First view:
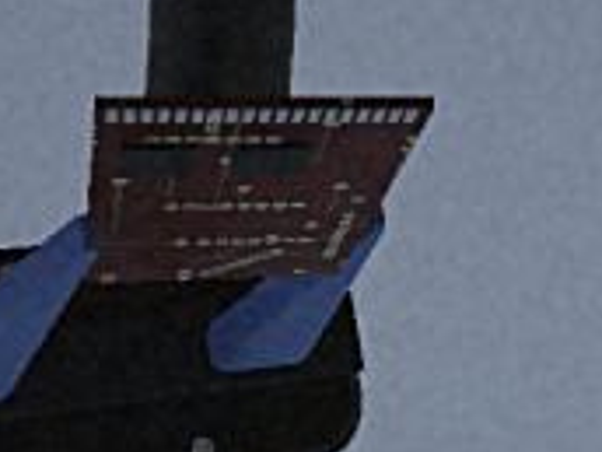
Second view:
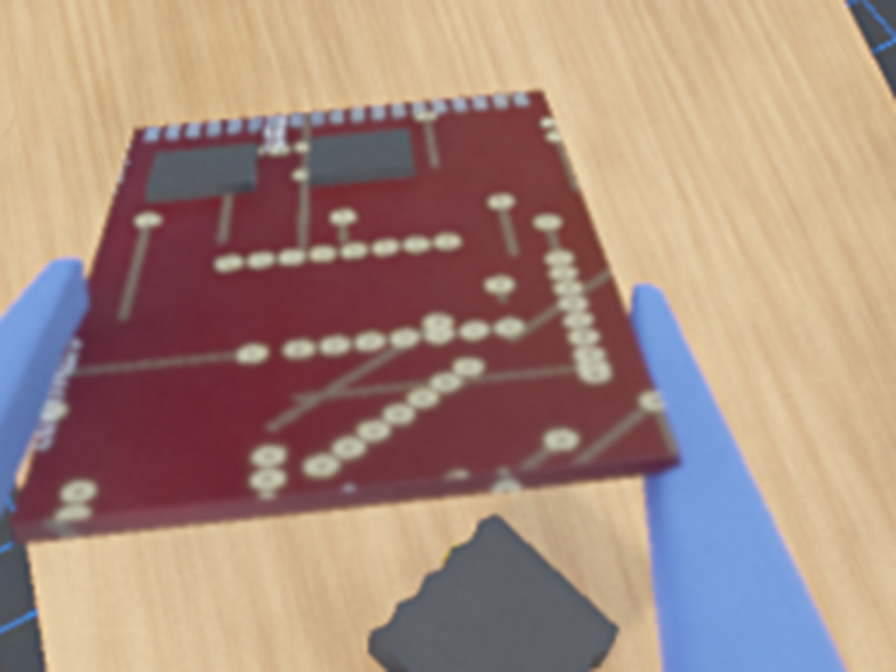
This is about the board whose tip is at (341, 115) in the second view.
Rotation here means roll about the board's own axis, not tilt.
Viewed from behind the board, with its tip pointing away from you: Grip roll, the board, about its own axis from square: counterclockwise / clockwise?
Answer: Counterclockwise
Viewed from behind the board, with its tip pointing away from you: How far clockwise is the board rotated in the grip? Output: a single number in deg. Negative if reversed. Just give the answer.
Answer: -6
